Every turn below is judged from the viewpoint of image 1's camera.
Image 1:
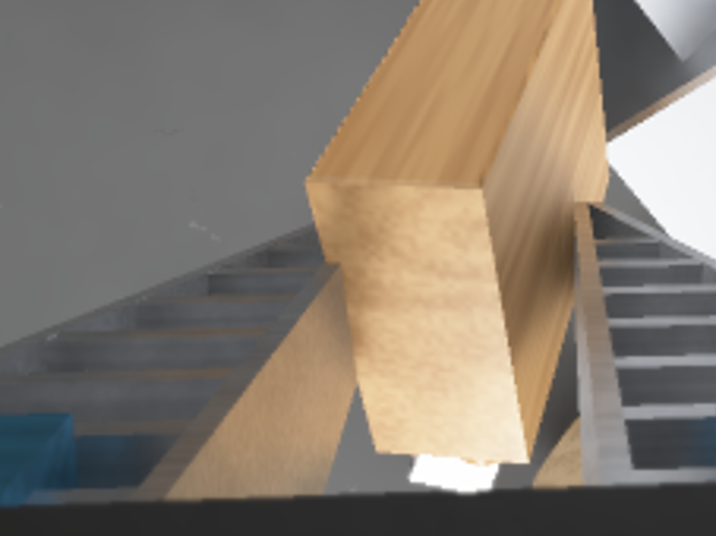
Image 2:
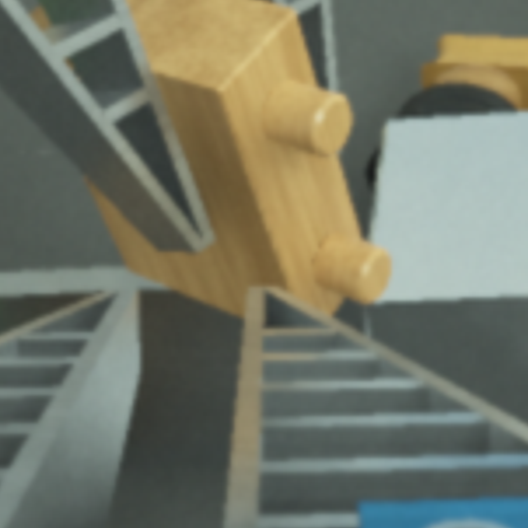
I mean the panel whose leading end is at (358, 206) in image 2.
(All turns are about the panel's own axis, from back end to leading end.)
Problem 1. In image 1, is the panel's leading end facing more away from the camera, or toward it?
away
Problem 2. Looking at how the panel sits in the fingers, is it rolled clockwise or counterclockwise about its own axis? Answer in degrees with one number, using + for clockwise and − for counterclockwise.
+12
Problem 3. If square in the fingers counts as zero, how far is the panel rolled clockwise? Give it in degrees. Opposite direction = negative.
+12
